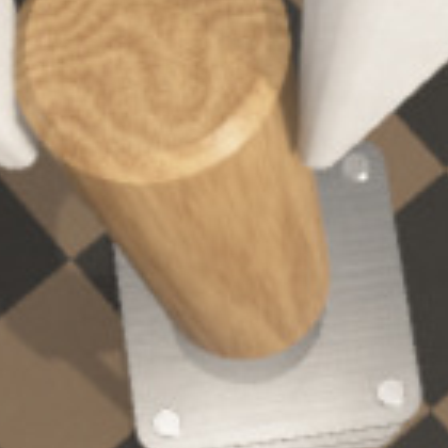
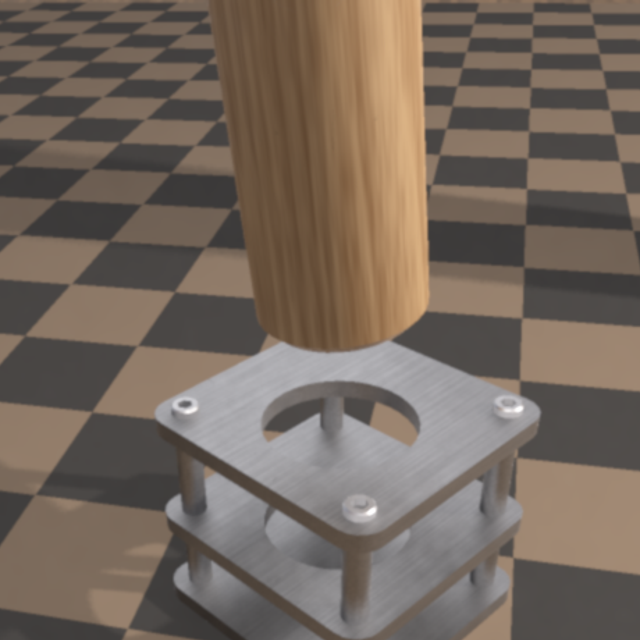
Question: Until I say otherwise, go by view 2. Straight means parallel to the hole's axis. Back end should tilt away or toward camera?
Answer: away

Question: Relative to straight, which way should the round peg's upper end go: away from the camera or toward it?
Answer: Its upper end should go away from the camera.

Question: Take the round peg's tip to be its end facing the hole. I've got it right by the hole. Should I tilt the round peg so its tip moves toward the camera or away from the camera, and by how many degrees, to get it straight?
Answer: Tip toward the camera, 2°

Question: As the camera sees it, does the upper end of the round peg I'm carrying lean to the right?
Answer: No
